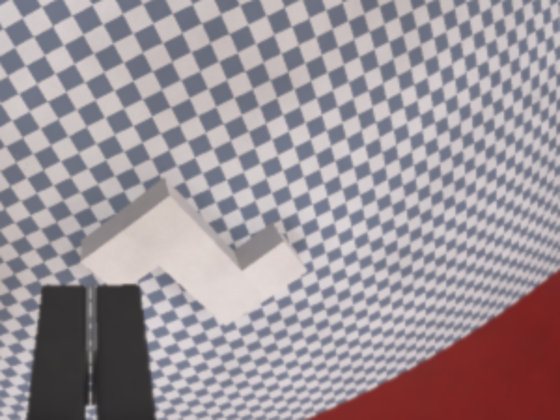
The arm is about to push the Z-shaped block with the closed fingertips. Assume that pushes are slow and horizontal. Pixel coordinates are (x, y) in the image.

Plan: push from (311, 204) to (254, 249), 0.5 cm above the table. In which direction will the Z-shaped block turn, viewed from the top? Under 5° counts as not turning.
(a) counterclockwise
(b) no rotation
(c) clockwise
c

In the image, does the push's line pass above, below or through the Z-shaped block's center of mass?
Below it

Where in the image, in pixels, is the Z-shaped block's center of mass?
(198, 257)

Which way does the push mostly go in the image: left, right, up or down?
left
